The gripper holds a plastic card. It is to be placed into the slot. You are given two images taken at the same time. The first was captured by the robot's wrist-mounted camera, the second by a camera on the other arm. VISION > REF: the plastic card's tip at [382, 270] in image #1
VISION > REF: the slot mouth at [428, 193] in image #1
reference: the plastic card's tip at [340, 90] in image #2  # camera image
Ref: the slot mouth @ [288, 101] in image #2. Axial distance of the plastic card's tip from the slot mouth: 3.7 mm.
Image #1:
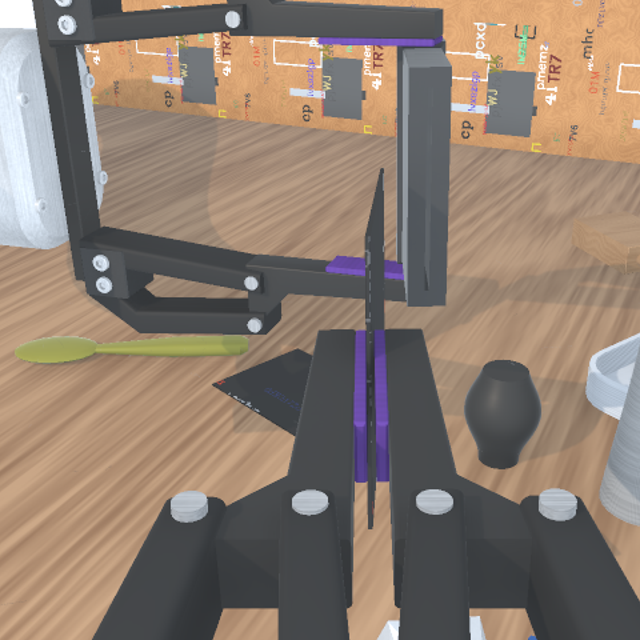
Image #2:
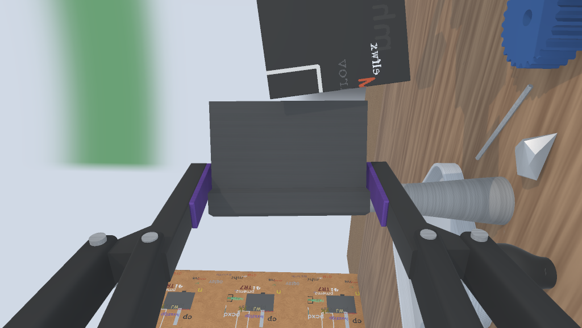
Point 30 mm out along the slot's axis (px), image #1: [436, 230]
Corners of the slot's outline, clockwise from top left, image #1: [427, 90], [432, 90], [429, 286], [424, 287]
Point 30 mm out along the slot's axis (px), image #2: [287, 26]
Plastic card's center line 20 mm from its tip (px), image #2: [334, 35]
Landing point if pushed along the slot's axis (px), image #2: [340, 100]
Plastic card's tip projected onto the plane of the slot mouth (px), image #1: [382, 265]
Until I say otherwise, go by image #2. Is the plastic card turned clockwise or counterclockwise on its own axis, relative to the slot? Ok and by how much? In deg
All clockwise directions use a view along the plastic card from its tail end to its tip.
0.0°
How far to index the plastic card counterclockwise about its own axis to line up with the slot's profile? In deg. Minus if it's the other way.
0.0
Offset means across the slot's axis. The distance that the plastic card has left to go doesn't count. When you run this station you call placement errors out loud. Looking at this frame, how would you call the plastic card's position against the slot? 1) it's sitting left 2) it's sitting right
2
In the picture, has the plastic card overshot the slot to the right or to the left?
It has overshot to the right.
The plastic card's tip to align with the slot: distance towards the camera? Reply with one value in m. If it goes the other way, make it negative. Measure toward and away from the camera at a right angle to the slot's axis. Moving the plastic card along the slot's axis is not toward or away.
-0.011
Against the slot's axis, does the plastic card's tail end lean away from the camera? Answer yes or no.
No
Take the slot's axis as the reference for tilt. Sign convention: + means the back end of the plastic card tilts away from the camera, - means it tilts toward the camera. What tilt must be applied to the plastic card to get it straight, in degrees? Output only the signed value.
+3.0
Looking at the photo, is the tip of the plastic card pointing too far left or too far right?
It's pointing too far right.
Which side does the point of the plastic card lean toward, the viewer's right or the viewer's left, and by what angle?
The viewer's right, 6.9°
